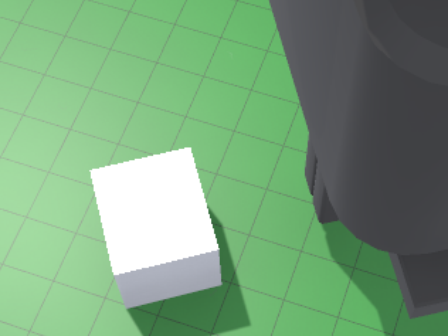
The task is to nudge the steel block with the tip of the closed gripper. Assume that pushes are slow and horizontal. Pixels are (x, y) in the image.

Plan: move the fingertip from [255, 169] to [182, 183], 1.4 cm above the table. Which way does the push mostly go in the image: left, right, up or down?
left

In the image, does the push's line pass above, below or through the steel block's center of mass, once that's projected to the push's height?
Above it

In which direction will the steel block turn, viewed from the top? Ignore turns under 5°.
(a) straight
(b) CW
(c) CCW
c
